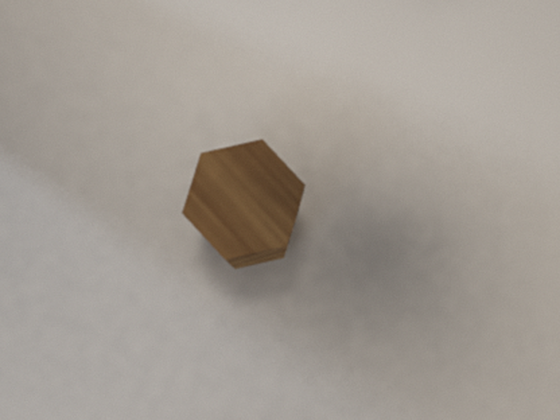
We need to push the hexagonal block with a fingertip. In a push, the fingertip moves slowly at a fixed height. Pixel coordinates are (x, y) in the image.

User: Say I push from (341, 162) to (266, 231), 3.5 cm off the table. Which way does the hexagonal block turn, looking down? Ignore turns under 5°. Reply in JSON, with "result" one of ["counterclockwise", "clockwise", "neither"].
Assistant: {"result": "clockwise"}
